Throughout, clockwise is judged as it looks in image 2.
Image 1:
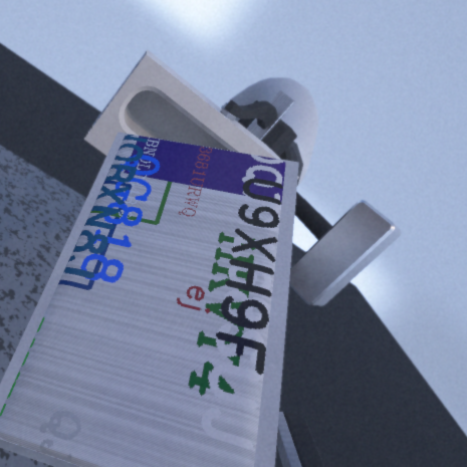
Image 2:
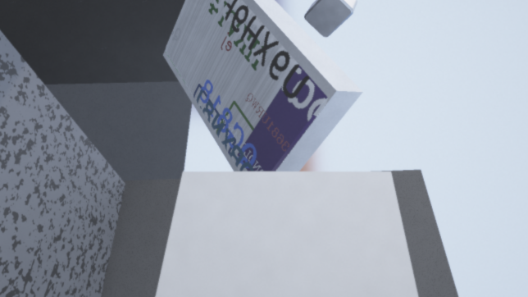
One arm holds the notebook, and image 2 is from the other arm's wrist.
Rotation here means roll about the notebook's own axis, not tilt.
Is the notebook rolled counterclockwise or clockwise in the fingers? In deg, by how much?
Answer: clockwise, 3.6 degrees
